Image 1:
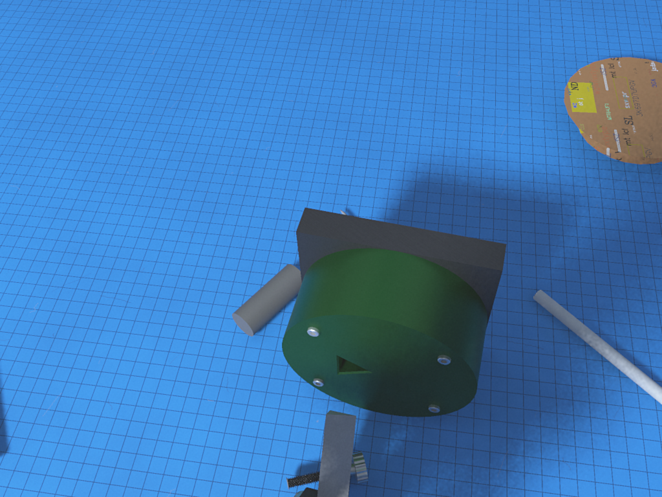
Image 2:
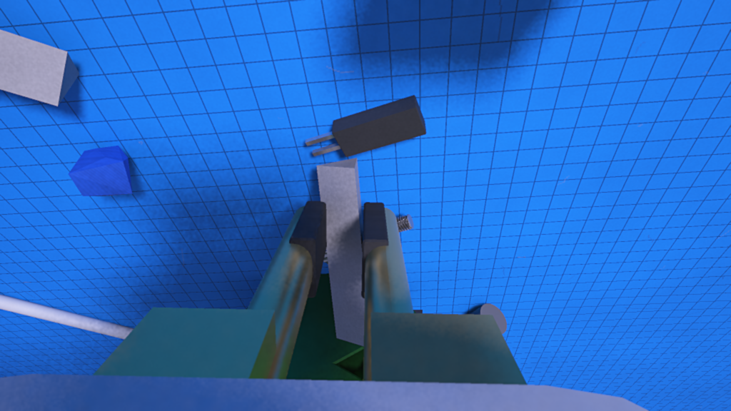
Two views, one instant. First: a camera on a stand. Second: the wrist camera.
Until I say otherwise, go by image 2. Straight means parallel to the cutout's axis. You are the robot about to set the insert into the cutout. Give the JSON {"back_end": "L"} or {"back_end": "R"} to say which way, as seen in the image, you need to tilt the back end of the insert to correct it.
{"back_end": "R"}
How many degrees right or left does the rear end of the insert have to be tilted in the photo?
6° right.
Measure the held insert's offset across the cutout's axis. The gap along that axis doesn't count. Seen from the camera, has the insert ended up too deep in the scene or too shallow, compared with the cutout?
Too deep
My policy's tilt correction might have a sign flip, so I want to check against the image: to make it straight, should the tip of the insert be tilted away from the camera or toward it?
The tip should be tilted away from the camera.
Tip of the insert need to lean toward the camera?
No
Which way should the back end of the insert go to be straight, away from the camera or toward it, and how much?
Toward the camera, 32 degrees.
